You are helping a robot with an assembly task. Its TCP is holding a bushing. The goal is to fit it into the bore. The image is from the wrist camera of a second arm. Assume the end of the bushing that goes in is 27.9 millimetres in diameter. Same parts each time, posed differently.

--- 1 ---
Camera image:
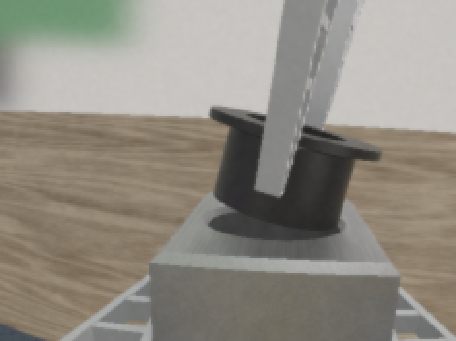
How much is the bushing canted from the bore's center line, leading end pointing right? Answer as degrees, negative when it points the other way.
-11.5

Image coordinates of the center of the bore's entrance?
(274, 219)

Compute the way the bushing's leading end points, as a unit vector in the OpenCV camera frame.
[-0.25, 0.96, 0.14]

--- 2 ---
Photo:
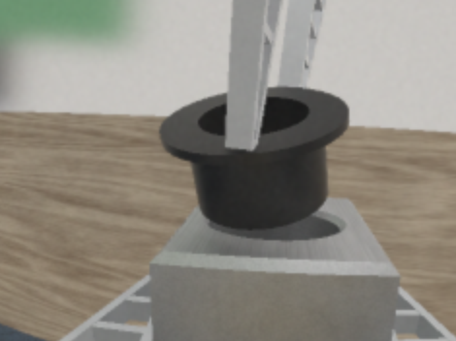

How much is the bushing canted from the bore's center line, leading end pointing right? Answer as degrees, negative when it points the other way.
8.2

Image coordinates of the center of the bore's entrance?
(274, 219)

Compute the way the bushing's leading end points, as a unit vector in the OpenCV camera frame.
[0.09, 0.90, 0.42]

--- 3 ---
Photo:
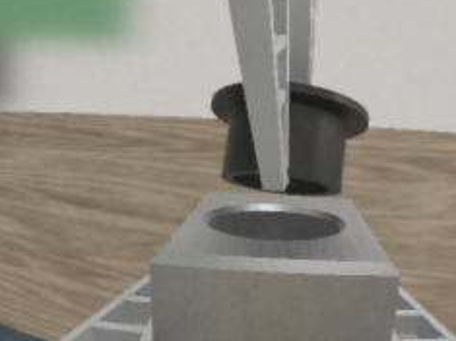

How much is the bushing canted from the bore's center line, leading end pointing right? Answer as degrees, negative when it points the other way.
-4.3

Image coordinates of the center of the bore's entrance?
(274, 219)

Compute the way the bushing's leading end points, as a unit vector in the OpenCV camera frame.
[-0.12, 0.97, -0.22]

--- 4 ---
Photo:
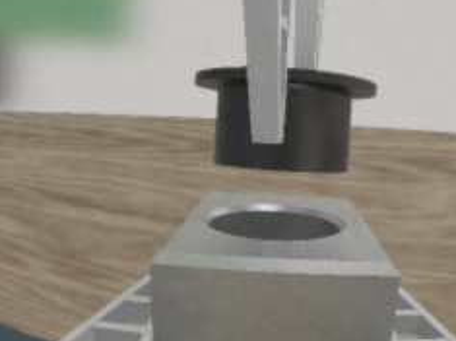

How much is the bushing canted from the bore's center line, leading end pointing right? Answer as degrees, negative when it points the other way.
-0.8

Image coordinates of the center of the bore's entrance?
(274, 219)

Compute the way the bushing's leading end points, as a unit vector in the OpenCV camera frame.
[-0.06, 1.00, 0.04]

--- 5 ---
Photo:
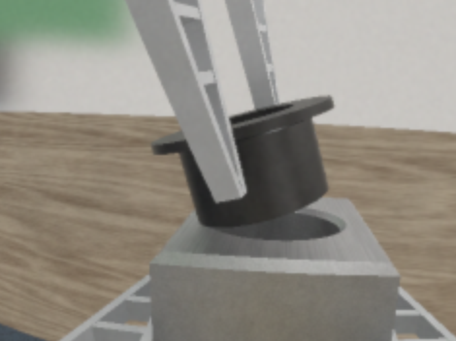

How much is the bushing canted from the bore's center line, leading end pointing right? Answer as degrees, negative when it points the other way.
17.0

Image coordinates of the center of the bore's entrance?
(274, 219)

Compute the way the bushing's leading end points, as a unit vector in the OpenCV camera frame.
[0.24, 0.96, 0.17]

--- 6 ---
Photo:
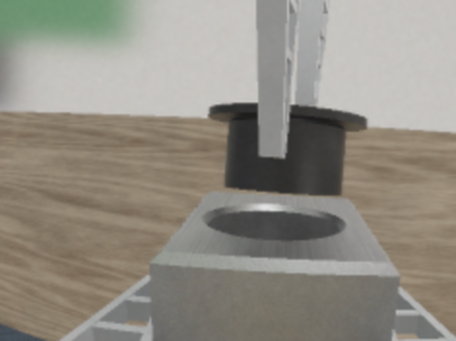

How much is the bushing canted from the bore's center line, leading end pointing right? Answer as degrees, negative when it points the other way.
-1.3

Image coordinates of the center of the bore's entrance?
(274, 219)

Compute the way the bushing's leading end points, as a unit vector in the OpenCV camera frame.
[-0.07, 1.00, -0.02]

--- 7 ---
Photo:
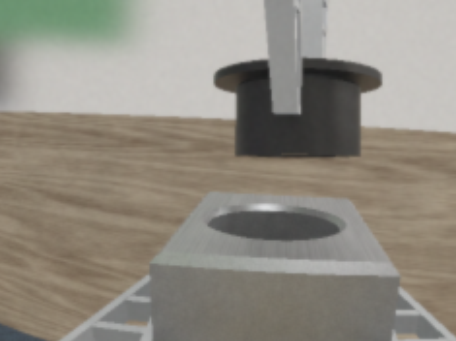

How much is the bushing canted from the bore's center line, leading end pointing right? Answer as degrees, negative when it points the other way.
2.9

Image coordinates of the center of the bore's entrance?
(274, 219)

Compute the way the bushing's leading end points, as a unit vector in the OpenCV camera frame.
[0.00, 1.00, -0.02]

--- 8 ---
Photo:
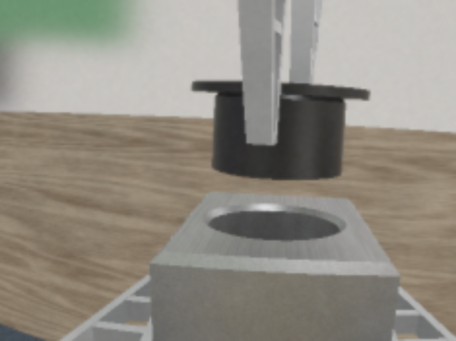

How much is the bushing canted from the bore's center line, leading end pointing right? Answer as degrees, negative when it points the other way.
0.0

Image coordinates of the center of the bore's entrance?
(274, 219)

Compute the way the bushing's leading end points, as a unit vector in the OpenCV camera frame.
[-0.05, 0.99, 0.12]
